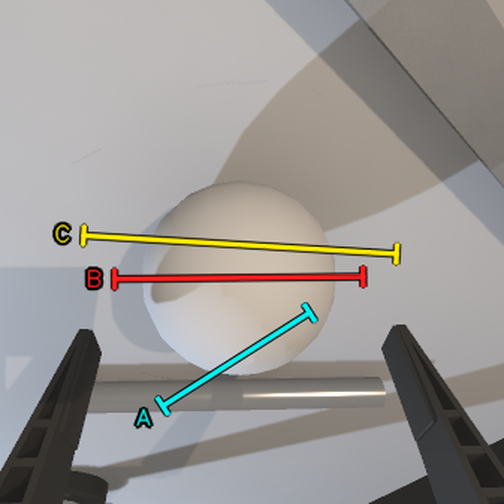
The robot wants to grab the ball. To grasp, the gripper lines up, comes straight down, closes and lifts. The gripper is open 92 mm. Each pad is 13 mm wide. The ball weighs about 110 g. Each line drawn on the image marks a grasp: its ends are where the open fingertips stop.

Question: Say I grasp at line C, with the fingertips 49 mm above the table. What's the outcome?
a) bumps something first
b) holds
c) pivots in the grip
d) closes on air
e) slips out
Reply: e
